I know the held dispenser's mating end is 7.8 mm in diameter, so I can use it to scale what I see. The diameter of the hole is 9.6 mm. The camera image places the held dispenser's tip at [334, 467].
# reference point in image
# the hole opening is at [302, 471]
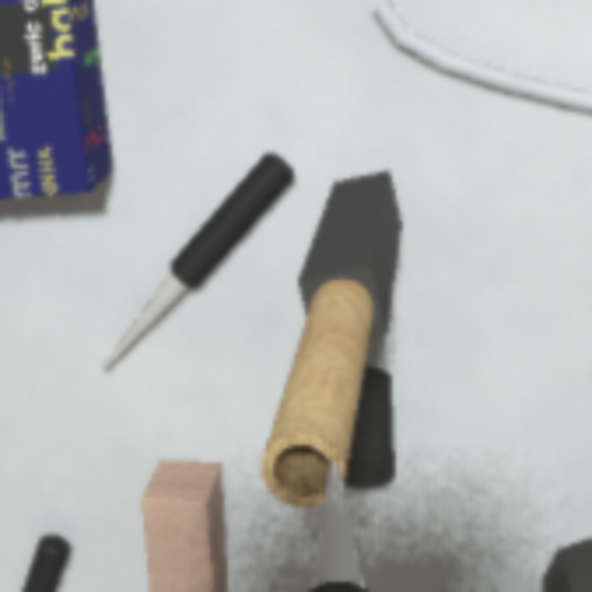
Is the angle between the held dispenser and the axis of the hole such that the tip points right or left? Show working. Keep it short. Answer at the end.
Tip at [334, 467]
30 mm back along its center line: [337, 571]
If it were straight, that would be at [314, 567]
The difference has a component of 23.1 px right
At about 7.41 px/mm, that's 23.1 / 7.41 = 3.1 mm
Its rear end leans asin(3.1 / 30) = 6° that way, so its tip points left
Answer: left
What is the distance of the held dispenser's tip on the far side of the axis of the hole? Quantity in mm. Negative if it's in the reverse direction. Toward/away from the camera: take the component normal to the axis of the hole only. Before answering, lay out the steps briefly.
Tip at [334, 467], hole at [302, 471]
Gap along the axis ≈ 5.8 mm
Pushed straight in, it lands at [337, 450]
Its miss has a component of 27.4 px to the near side
Scale that way ≈ 5.49 px/mm
Offset = 27.4 / 5.49 = 5.0 mm
Answer: -5.0
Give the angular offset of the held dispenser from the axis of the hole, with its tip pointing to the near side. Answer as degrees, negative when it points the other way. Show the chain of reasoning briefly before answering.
Tip at [334, 467]
30 mm back along its center line: [337, 571]
If it were straight, that would be at [314, 567]
The difference has a component of 0.1 px to the near side
At about 6.21 px/mm, that's 0.1 / 6.21 = 0.0 mm
Its rear end leans asin(0.0 / 30) = 0° that way
Answer: 0
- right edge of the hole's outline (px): [331, 477]
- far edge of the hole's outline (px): [297, 496]
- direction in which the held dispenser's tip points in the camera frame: [-0.04, -0.32, 0.94]
